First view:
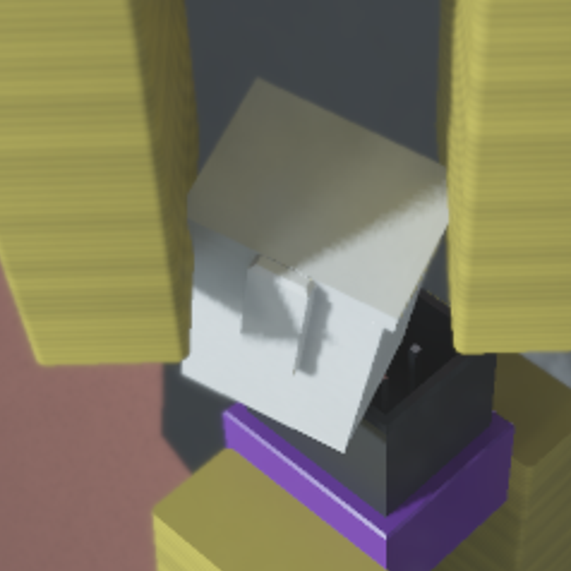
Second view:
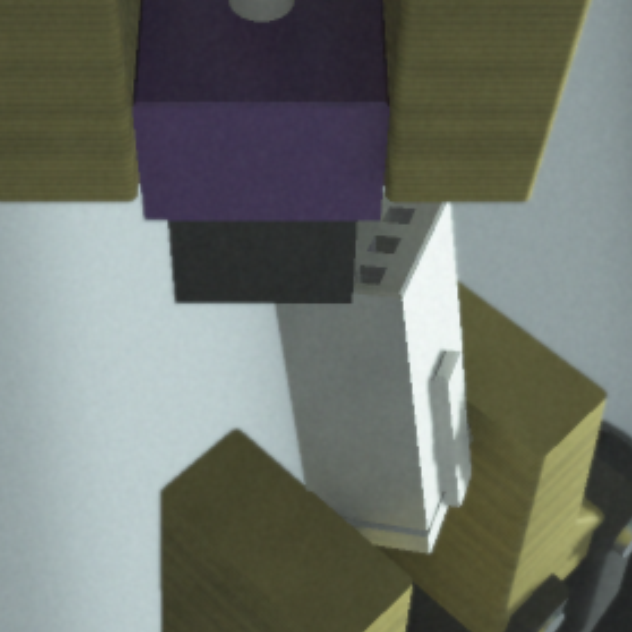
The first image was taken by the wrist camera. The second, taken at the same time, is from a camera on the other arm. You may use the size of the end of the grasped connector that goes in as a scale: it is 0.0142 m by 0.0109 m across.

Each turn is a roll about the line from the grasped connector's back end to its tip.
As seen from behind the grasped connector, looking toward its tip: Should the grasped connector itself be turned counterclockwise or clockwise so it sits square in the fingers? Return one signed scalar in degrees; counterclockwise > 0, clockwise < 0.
27.2
